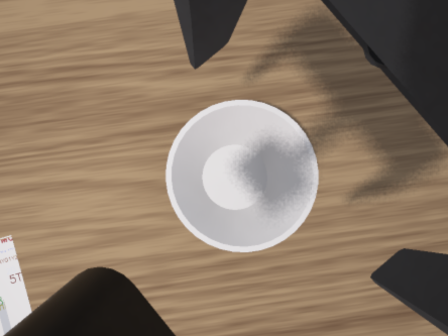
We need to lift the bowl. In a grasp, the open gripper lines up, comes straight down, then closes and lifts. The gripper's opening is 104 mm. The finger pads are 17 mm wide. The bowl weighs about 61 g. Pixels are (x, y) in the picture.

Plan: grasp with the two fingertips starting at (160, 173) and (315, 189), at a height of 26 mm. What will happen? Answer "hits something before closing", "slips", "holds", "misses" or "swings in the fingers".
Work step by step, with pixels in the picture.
Way in: clear.
The fingers overlap it by 11 mm from their tips.
Width at the pads: 96 mm
Once gripped, the pads press on it head-on.
Weight: about 61 g
Center of mass: (237, 176), 3 mm horizontally from the middle of where it's gripped
The pads can hold that.
Answer: holds
